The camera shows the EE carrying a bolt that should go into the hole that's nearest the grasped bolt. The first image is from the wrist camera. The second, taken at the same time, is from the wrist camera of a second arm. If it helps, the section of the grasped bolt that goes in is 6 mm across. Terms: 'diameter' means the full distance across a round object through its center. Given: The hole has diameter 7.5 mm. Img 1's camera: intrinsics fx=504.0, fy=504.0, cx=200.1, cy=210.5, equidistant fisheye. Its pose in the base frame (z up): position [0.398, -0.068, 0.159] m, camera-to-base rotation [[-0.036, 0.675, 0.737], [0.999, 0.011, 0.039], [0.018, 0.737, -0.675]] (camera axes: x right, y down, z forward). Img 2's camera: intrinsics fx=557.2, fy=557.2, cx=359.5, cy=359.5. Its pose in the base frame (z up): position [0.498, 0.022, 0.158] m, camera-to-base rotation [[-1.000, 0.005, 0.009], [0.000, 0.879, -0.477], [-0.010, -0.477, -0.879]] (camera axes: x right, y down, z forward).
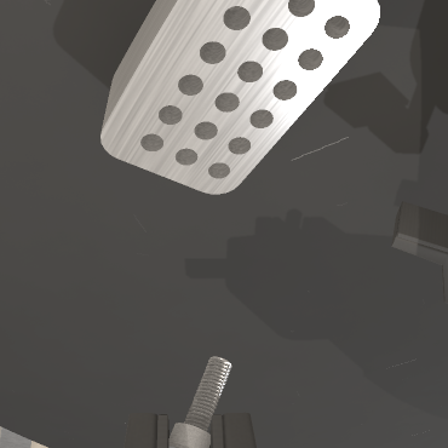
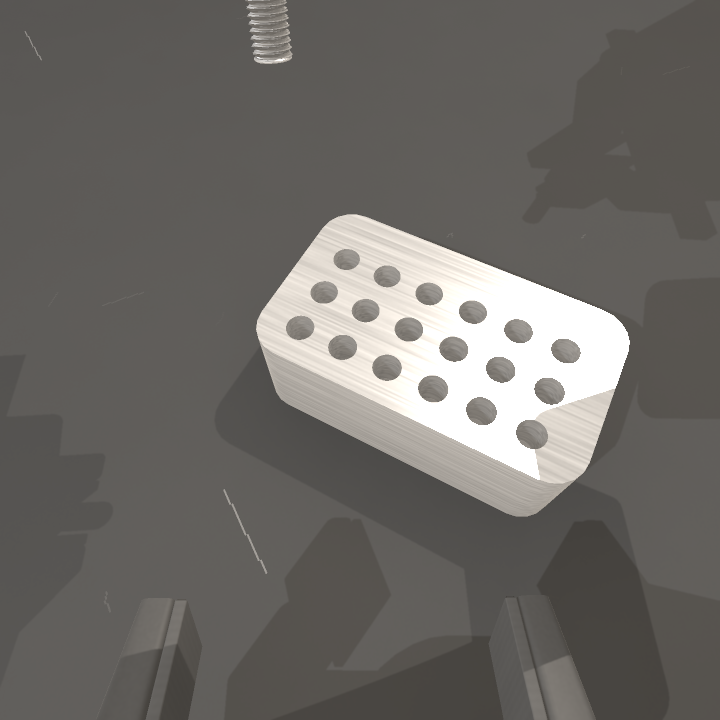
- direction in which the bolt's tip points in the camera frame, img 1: [0.34, -0.70, 0.62]
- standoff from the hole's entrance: 7.2 cm
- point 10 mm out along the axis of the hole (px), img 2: [295, 306]
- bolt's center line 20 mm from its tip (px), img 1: [192, 434]
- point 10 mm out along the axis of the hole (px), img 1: [220, 191]
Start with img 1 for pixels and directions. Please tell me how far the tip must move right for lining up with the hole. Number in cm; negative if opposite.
0.2
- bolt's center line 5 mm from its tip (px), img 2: [268, 21]
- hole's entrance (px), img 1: [219, 170]
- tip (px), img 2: [273, 59]
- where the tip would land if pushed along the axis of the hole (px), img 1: [211, 163]
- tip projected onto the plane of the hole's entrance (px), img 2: [313, 318]
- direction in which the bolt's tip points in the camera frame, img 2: [0.04, 0.76, 0.65]
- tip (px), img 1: [220, 362]
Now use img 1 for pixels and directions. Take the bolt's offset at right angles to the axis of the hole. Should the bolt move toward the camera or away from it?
away
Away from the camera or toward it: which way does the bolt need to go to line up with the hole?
away
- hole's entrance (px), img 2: [300, 327]
